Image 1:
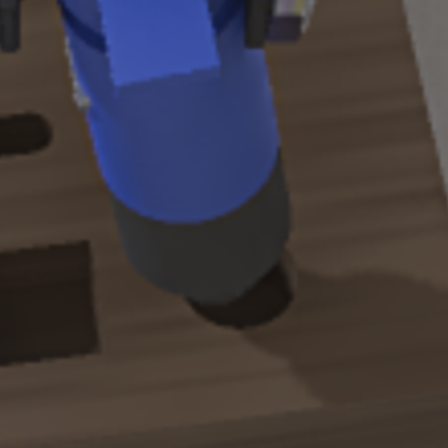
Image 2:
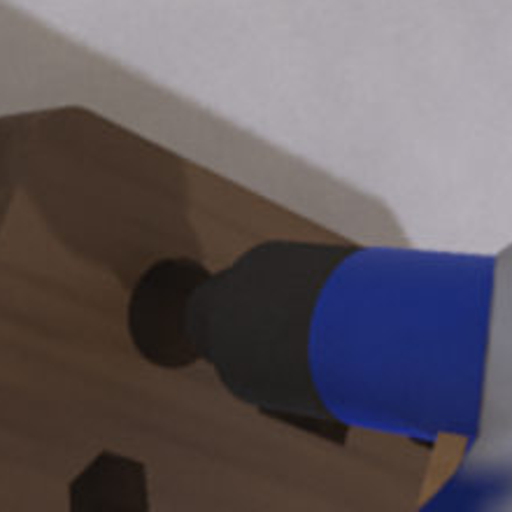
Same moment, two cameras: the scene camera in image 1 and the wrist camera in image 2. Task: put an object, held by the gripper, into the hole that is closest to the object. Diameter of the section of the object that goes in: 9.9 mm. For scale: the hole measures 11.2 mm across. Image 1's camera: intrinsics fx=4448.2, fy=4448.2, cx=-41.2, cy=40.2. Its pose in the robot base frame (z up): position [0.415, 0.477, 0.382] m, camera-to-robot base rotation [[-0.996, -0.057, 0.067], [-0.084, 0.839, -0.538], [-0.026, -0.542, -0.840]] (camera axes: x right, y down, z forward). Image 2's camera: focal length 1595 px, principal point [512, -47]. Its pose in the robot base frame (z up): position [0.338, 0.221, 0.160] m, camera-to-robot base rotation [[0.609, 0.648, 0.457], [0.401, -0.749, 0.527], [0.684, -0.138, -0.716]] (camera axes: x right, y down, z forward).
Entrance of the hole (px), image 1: [238, 277]
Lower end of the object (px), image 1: [216, 271]
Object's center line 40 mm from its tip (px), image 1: [166, 45]
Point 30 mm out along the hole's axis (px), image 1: [247, 110]
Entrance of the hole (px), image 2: [176, 312]
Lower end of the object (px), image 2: [212, 314]
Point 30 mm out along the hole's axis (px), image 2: [355, 320]
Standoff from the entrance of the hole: 2.9 mm
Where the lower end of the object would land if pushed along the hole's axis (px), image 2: [196, 314]
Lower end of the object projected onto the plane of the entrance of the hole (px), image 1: [215, 286]
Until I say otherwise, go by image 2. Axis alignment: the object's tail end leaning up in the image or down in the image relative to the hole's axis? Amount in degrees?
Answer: Down, 3.0°
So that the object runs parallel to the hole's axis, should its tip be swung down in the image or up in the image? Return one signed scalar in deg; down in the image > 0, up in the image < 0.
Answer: 3.0
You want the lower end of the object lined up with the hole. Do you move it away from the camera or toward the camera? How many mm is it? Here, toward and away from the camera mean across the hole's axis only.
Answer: Toward, 2.4 mm
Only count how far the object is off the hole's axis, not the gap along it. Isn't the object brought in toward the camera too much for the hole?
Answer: No
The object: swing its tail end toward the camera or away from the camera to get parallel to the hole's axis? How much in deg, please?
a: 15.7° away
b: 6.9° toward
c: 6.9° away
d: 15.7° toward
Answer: b
